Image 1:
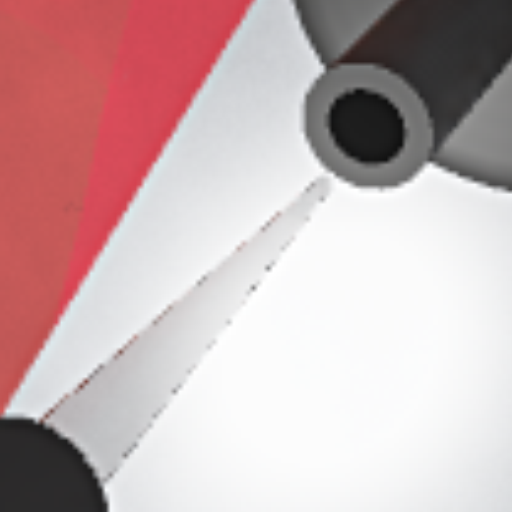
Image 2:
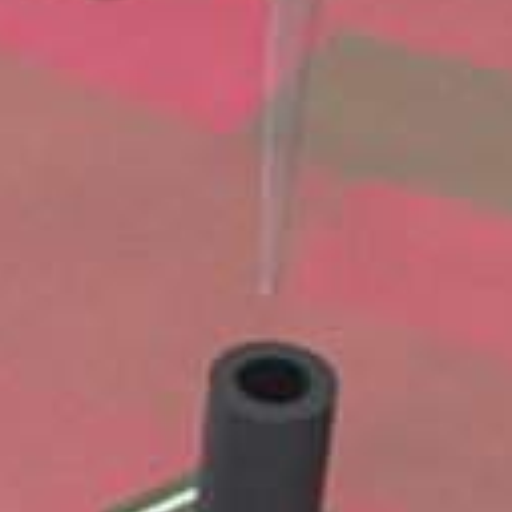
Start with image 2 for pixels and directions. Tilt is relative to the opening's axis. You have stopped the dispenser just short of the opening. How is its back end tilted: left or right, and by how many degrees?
Left, 2°
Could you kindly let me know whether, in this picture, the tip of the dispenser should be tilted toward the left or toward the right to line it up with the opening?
The tip should be tilted toward the left.
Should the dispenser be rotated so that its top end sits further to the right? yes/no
yes
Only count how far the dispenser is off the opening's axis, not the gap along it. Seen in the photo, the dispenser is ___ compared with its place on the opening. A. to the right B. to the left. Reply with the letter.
B
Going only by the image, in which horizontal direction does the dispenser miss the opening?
Leftward
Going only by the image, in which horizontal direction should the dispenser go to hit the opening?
Rightward
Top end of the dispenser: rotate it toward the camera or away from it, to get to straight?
Toward
